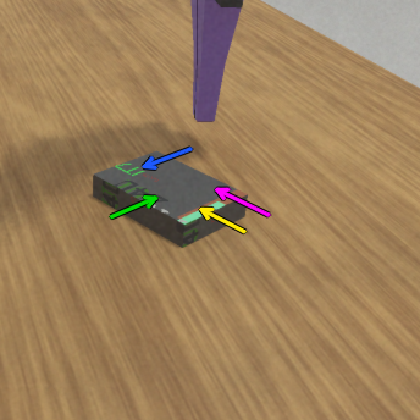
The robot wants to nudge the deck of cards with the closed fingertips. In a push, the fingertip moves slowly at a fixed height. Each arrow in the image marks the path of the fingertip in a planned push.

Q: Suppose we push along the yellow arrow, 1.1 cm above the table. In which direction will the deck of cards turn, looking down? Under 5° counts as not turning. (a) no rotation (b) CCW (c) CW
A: a
